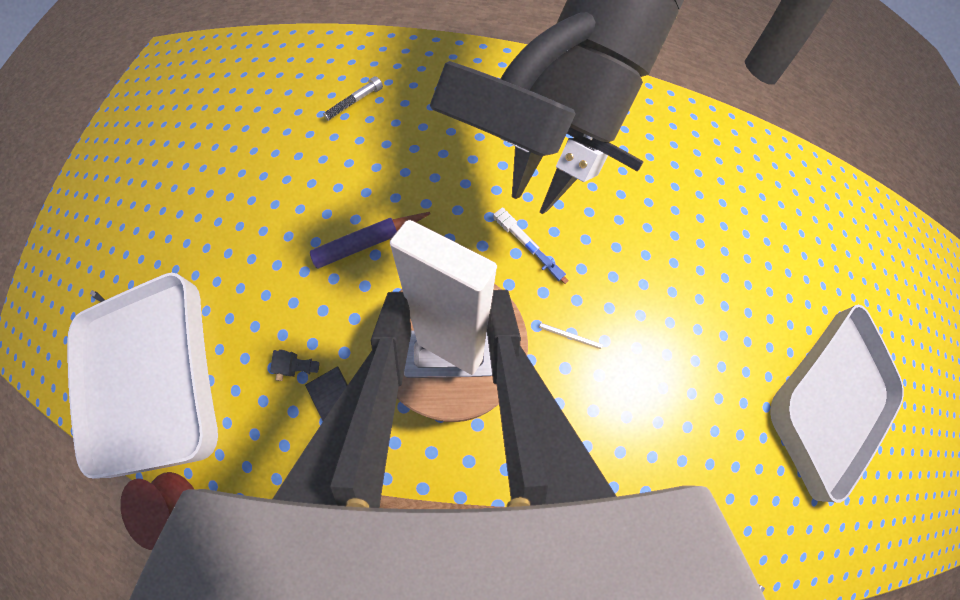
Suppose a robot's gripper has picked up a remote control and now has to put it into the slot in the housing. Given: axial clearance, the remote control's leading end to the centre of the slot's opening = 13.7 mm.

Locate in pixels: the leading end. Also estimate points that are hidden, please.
(449, 351)
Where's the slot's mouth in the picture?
(448, 353)
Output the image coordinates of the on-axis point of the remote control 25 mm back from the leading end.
(448, 335)
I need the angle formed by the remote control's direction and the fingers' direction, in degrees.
50.8°
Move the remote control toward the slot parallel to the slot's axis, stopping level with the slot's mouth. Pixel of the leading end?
(450, 355)
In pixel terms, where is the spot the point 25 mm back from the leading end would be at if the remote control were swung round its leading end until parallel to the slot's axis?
(448, 341)
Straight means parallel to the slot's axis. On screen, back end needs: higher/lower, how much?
Lower, 7.7°
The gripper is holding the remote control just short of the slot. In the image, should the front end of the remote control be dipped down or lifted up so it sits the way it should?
up
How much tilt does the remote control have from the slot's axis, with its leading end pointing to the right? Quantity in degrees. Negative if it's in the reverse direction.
-0.2
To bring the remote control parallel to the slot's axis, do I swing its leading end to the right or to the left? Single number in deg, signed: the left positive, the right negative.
-0.2
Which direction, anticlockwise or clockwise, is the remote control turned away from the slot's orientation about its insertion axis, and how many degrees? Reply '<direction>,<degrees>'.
clockwise,31.9
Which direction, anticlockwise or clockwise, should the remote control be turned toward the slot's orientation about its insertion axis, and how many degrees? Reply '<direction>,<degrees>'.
anticlockwise,31.9
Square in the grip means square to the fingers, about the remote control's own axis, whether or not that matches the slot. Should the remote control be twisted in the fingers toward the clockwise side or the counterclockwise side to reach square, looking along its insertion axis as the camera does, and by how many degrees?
the counterclockwise side, 31.9 degrees
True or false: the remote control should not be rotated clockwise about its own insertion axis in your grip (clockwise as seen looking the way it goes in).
True
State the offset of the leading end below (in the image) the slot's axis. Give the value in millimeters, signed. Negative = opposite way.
1.4
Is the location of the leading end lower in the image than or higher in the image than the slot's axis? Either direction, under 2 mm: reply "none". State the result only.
none
